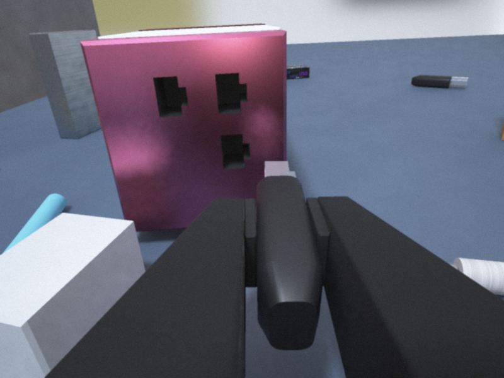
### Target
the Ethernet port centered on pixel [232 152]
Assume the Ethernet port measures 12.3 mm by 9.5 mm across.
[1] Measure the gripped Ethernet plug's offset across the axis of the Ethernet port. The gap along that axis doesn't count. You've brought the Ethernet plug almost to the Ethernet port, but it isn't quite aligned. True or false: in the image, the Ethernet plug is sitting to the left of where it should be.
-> False
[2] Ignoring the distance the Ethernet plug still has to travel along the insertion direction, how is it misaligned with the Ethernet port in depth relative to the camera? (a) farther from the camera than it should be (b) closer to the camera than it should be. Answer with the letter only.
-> a
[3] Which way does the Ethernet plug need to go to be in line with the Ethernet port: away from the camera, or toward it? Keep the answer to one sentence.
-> It needs to go toward the camera.
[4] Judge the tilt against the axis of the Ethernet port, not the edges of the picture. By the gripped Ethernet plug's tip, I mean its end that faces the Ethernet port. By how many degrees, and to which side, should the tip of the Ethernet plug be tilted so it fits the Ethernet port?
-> 4.3° to the left
